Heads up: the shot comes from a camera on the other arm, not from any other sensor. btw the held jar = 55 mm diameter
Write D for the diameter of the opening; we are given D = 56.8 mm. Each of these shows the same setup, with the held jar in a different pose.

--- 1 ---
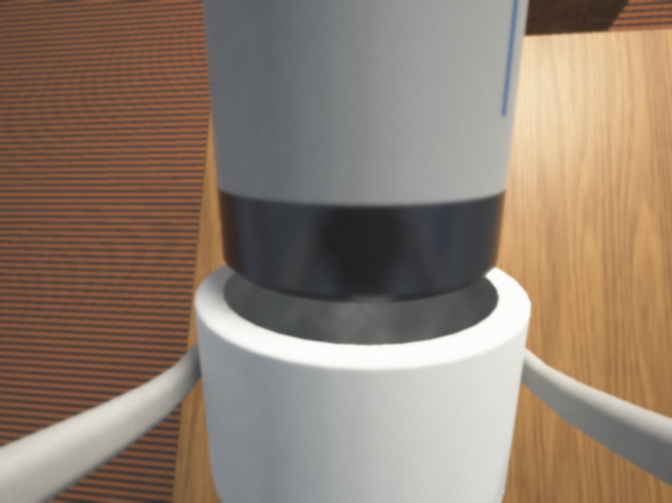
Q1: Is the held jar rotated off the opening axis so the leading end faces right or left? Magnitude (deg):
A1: 0 degrees

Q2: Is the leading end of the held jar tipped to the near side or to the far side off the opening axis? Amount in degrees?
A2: 0 degrees
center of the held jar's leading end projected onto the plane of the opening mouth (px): (357, 280)
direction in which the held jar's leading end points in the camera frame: [0.00, 0.96, 0.28]

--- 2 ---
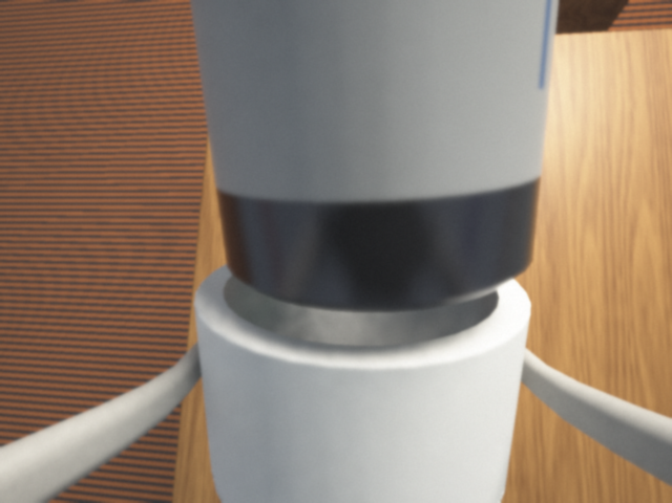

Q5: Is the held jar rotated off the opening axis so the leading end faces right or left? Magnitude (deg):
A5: right, 3 degrees

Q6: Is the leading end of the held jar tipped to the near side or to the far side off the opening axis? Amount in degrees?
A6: far side, 1 degree
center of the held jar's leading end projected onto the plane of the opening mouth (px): (373, 294)
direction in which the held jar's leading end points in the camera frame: [0.05, 0.95, 0.30]

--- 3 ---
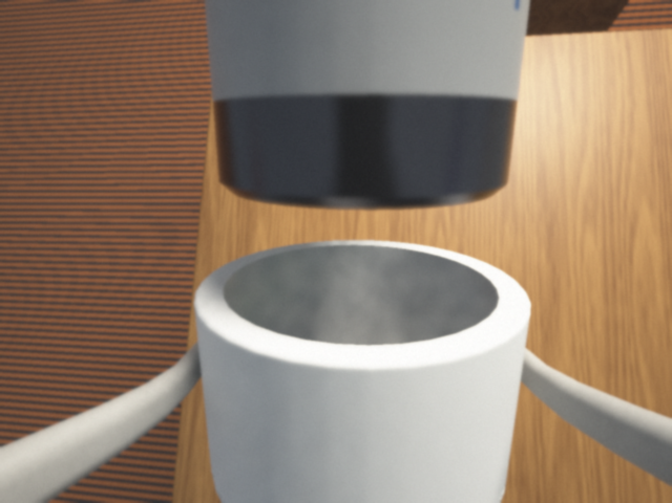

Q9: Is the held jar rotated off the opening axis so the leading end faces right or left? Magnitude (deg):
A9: 0 degrees

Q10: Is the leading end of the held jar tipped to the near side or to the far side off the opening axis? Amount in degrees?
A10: 0 degrees
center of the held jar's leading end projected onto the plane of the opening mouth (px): (359, 280)
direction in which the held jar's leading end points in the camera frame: [0.00, 0.96, 0.28]

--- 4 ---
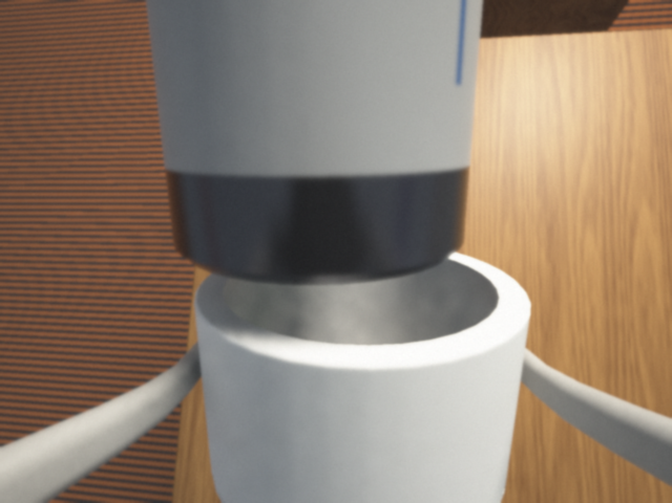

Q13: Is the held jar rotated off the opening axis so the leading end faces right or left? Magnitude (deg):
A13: 0 degrees

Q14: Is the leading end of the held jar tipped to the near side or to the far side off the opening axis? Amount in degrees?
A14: near side, 1 degree
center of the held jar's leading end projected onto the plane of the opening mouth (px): (321, 286)
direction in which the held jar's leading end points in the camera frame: [0.01, 0.97, 0.26]

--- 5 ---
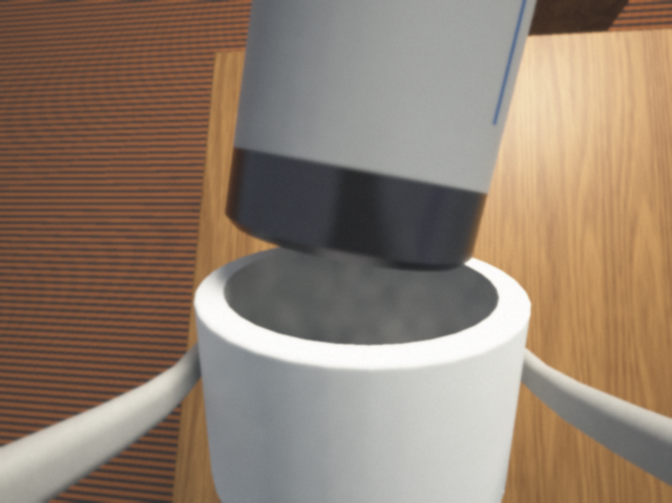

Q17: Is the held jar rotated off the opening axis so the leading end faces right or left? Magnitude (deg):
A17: left, 10 degrees

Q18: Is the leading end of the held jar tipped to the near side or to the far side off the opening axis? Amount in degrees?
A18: near side, 6 degrees
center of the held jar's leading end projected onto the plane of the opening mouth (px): (346, 268)
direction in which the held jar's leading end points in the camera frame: [-0.18, 0.97, 0.19]

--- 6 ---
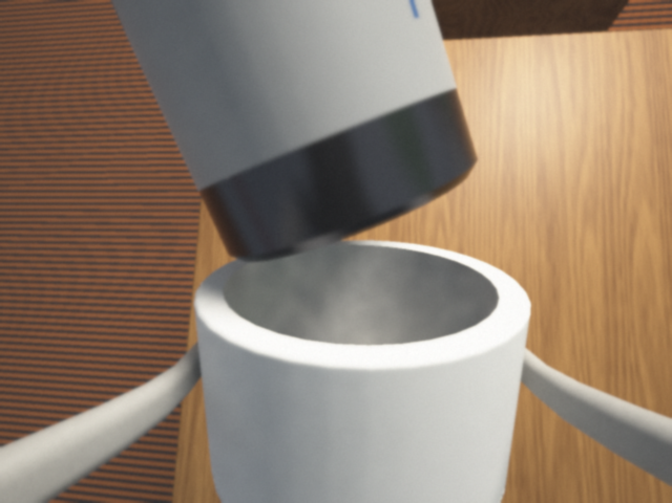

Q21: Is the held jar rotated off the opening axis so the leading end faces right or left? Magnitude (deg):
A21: right, 21 degrees

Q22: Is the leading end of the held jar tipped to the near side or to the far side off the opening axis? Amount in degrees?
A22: near side, 2 degrees
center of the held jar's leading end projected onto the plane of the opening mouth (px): (350, 272)
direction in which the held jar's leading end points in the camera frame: [0.36, 0.91, 0.22]
